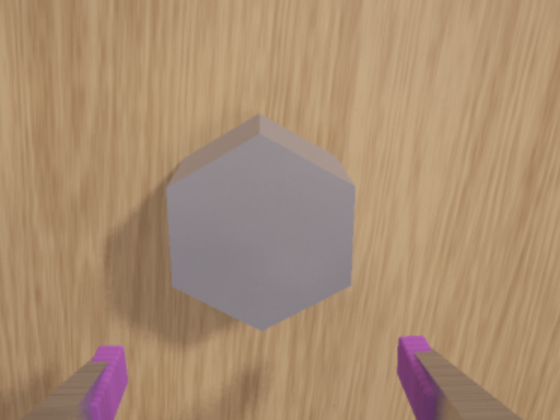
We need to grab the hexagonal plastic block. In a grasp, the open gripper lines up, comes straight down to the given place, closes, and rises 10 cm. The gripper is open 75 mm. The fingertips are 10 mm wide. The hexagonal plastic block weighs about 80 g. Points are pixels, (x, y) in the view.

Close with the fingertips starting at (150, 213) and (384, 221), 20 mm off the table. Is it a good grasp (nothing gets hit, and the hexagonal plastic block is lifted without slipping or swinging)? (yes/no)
yes
